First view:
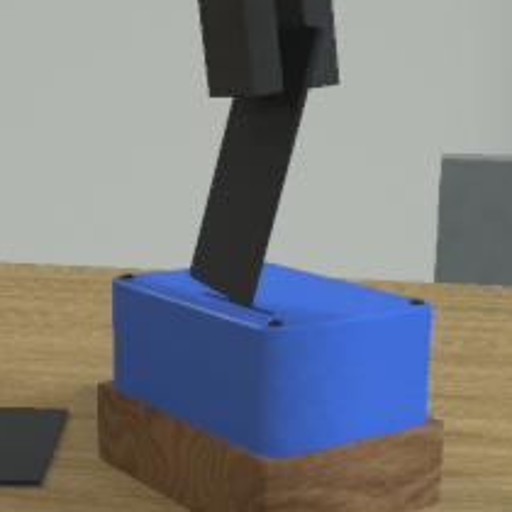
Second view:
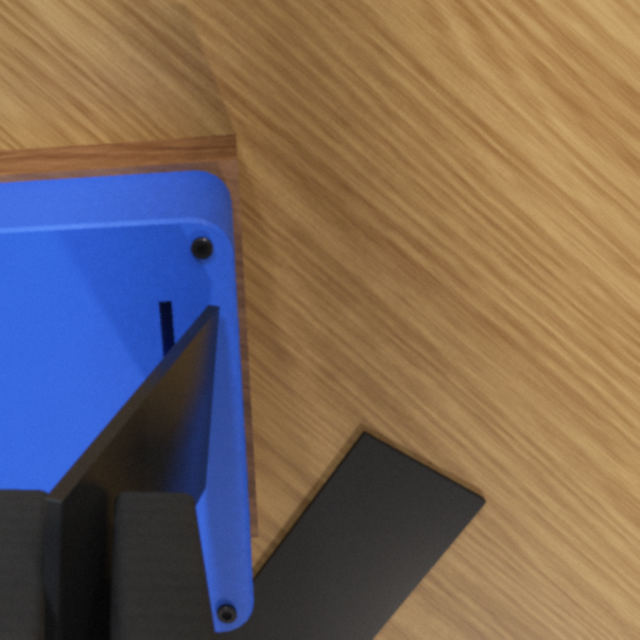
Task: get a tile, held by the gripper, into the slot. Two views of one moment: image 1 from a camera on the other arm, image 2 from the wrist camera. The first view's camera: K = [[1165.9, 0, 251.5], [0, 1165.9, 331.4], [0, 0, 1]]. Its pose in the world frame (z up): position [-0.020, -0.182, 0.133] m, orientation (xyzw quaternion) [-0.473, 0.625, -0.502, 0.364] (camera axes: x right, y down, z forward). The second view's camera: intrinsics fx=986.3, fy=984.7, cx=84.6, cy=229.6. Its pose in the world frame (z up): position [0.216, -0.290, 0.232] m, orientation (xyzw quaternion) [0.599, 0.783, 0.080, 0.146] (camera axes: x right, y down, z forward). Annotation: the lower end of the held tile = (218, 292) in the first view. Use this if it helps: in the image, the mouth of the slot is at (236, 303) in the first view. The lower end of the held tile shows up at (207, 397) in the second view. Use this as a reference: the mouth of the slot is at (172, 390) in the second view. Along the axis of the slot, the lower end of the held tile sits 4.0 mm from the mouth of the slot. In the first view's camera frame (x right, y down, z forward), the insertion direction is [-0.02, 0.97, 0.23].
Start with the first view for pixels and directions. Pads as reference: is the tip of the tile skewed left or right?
Left
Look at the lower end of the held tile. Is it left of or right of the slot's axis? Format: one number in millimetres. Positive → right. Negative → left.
-5.3
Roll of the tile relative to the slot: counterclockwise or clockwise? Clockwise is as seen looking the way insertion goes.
Clockwise
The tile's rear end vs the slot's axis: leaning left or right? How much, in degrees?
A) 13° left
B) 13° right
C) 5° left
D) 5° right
B
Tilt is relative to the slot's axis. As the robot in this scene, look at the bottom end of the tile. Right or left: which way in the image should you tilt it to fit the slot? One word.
right
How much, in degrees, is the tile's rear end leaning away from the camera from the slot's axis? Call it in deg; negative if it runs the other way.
+2
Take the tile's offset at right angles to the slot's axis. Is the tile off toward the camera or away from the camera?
toward the camera
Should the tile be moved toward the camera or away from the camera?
away from the camera
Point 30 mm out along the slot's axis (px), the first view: (238, 200)
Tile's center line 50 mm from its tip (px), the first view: (262, 121)
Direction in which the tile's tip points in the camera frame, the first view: [-0.25, 0.95, 0.18]
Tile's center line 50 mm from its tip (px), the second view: (123, 527)
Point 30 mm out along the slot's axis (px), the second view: (163, 474)
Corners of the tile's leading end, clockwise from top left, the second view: (208, 304), (219, 305), (206, 487), (195, 484)
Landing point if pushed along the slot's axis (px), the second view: (207, 387)
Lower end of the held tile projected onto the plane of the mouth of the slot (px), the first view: (218, 305)
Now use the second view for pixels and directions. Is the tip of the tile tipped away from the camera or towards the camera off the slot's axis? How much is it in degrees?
Away, 4°
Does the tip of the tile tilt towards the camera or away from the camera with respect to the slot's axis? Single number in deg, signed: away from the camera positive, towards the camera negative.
+4
